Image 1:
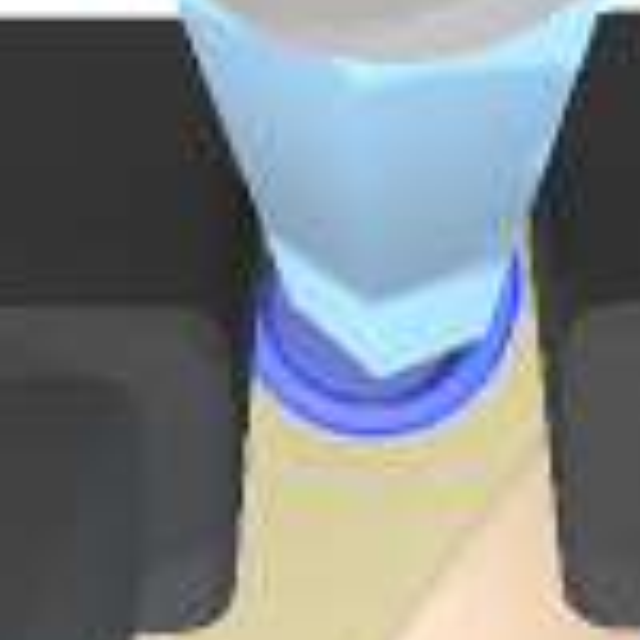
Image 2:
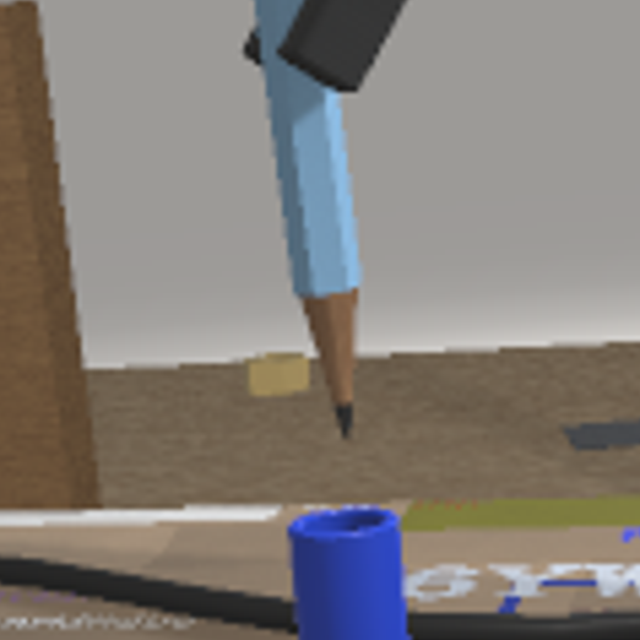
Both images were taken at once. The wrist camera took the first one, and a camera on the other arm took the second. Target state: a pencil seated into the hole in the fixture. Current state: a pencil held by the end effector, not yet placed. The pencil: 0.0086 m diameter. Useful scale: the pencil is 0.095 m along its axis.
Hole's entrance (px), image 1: (373, 276)
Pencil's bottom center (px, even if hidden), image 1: (397, 306)
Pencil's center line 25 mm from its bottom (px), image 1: (396, 241)
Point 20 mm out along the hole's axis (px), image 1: (382, 252)
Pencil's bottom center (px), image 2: (347, 438)
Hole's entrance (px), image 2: (343, 520)
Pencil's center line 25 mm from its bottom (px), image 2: (321, 242)
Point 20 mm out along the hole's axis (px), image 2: (329, 367)
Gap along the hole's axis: 1.04 cm
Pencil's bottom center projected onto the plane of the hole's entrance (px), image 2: (354, 517)
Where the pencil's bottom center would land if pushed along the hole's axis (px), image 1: (391, 315)
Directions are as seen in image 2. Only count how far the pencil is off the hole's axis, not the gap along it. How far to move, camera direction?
1.3 mm toward the camera.
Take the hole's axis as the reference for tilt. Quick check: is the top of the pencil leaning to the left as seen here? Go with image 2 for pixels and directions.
Yes.
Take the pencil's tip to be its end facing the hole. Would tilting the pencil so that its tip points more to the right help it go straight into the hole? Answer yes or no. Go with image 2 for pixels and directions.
no
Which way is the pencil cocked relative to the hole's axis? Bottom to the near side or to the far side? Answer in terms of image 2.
Far side
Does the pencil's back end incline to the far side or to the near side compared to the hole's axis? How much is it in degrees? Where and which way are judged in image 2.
2 deg to the near side
